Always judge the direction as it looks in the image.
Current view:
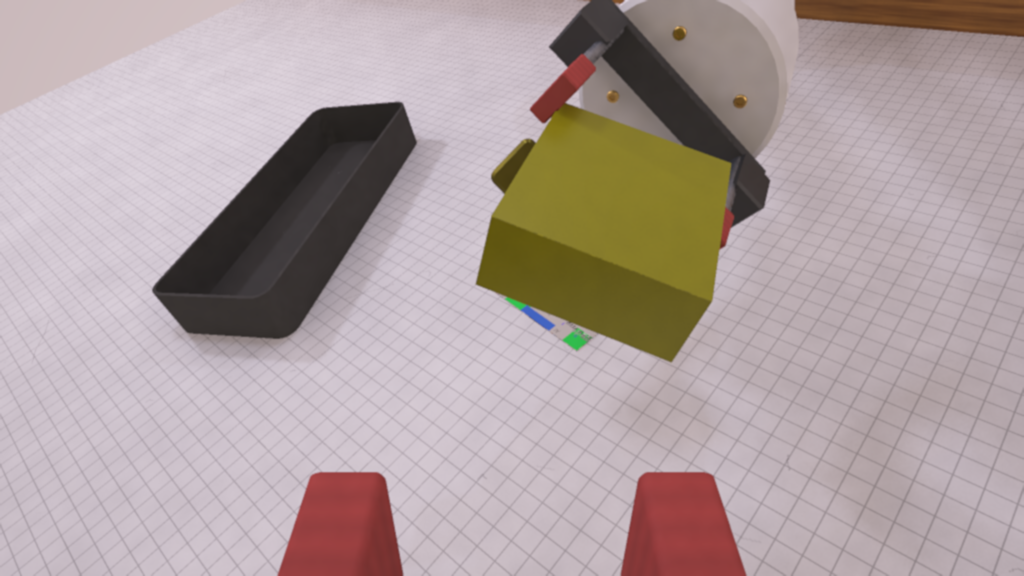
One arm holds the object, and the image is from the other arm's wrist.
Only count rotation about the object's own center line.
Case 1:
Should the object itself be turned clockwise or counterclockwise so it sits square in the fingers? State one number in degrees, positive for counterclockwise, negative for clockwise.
-25.7
